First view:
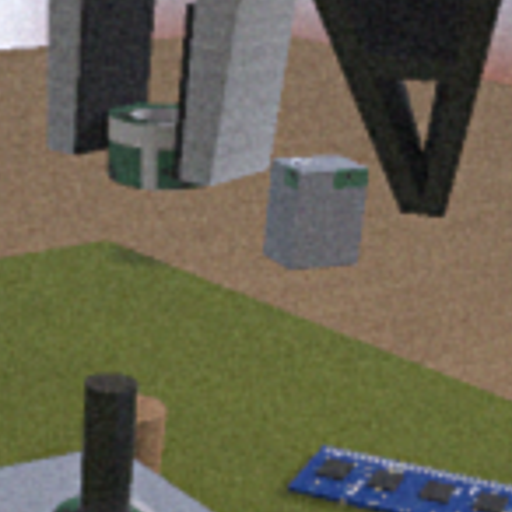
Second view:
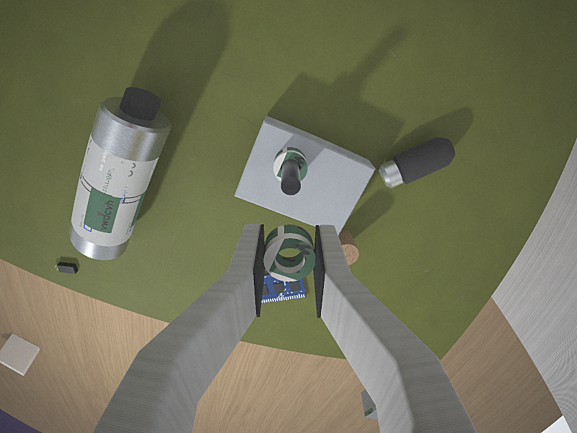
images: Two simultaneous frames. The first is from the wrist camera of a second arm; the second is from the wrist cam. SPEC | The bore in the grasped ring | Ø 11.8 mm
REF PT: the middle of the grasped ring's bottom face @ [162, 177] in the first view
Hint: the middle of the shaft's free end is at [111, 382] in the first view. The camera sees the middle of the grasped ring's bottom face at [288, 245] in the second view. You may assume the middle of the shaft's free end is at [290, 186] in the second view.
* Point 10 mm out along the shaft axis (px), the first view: [114, 333]
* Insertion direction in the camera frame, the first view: [-0.06, 0.90, 0.43]
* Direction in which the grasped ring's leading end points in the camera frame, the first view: [-0.03, 0.90, 0.44]
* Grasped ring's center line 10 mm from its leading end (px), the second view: [289, 258]
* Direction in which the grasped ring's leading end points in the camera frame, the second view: [-0.02, -0.43, 0.90]
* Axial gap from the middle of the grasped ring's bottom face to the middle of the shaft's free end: 38.0 mm
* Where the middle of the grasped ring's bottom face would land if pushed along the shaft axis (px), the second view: [288, 207]
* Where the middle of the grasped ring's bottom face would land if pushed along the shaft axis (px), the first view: [150, 367]
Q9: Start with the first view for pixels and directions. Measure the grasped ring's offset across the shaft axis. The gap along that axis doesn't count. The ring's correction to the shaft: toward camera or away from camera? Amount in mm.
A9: Toward camera, 9.4 mm.
